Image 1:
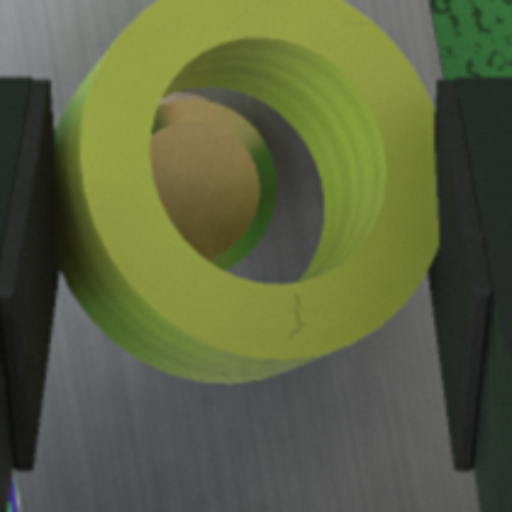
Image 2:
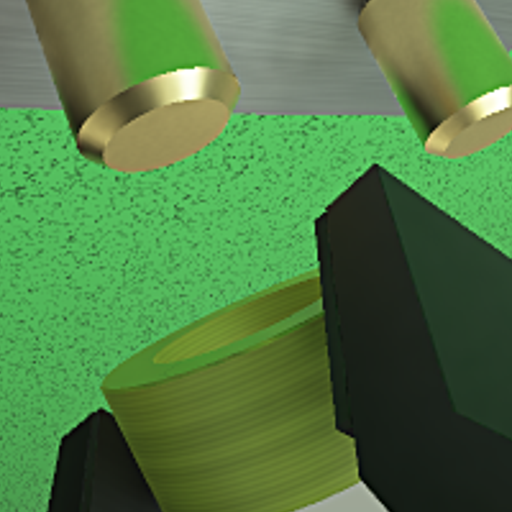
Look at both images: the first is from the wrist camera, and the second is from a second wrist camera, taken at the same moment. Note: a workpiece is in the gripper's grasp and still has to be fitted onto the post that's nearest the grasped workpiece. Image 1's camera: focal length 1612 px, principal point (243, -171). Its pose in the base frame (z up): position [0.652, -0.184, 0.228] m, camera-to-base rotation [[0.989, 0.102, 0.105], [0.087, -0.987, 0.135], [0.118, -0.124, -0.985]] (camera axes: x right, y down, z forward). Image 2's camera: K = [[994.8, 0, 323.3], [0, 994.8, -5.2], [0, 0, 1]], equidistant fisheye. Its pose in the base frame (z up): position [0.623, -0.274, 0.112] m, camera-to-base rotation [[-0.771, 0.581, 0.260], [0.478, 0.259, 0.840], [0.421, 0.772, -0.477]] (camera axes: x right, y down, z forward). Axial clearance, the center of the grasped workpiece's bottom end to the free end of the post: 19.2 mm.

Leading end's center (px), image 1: (217, 197)
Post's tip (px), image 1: (191, 190)
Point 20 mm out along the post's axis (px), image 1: (212, 213)
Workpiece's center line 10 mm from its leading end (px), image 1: (255, 168)
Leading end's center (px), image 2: (249, 317)
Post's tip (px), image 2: (166, 137)
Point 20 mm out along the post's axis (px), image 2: (248, 322)
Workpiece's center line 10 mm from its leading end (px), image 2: (295, 413)
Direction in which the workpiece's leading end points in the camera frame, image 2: [-0.41, -0.90, 0.12]
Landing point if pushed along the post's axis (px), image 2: (171, 141)
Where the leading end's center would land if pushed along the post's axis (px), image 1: (197, 177)
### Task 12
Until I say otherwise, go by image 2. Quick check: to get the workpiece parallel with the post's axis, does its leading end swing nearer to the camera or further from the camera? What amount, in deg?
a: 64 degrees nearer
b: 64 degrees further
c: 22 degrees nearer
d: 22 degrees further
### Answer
d
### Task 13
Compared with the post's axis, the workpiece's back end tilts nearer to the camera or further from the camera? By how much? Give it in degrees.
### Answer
Further, 22 degrees
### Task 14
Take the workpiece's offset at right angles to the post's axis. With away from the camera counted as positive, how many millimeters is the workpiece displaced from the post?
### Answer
1.3 mm
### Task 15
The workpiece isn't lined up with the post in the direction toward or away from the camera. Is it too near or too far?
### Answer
Too far
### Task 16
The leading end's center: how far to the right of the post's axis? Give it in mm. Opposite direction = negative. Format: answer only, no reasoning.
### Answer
0.3
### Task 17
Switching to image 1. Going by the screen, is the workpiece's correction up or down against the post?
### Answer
The correction is down on the screen.
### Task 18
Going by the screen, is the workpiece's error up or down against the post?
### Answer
The error is up on the screen.
